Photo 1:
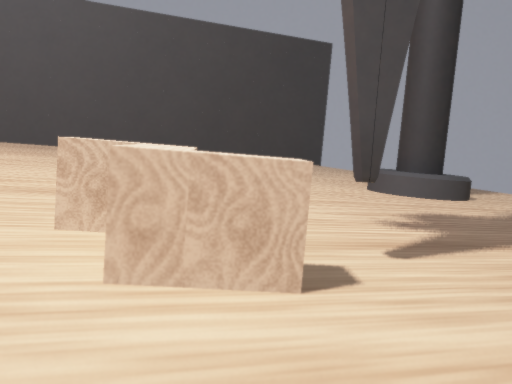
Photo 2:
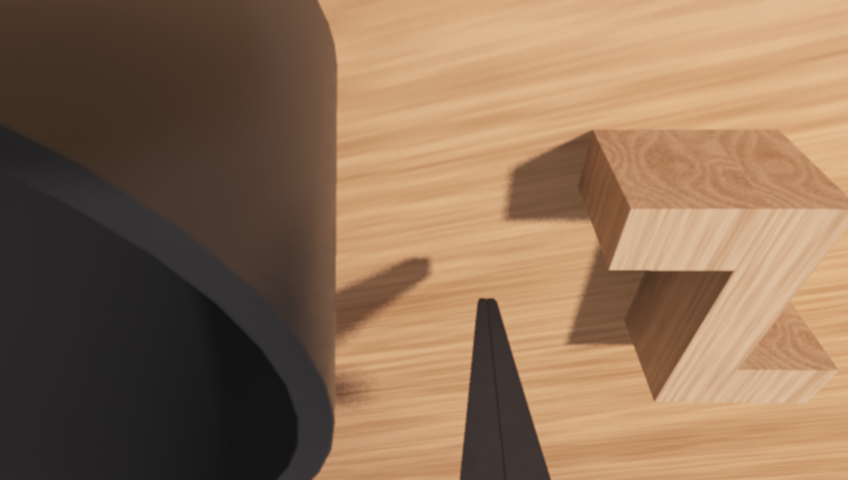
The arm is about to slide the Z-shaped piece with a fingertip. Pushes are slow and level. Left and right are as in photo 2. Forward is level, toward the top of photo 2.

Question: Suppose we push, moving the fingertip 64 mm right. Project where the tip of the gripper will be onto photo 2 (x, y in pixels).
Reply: [746, 307]

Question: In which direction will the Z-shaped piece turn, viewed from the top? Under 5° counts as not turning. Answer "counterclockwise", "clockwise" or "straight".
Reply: straight

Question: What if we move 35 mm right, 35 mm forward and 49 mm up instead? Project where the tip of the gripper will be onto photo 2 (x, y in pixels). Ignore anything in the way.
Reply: [826, 429]

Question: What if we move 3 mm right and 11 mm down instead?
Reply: [494, 273]
